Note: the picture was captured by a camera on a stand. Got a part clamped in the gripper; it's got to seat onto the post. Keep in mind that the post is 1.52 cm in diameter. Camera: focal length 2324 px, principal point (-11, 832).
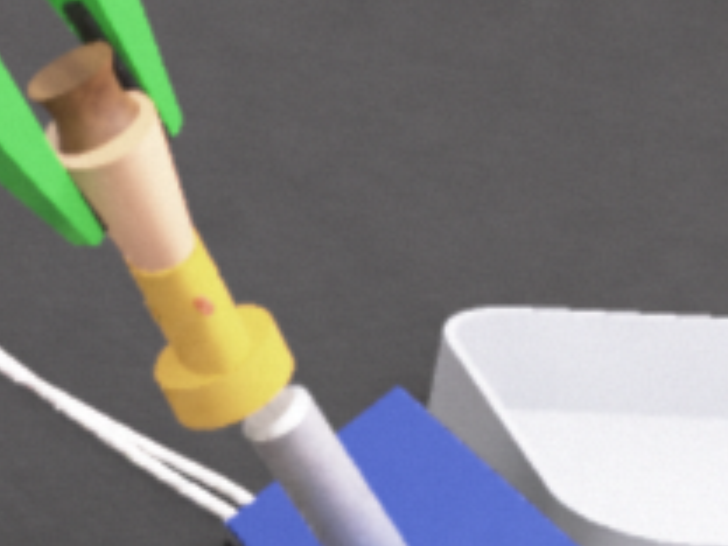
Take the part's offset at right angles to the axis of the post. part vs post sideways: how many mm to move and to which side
4.2 mm, right
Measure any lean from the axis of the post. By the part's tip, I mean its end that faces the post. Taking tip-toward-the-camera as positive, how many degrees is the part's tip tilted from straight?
4 degrees
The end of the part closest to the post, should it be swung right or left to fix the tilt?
It should be swung right.
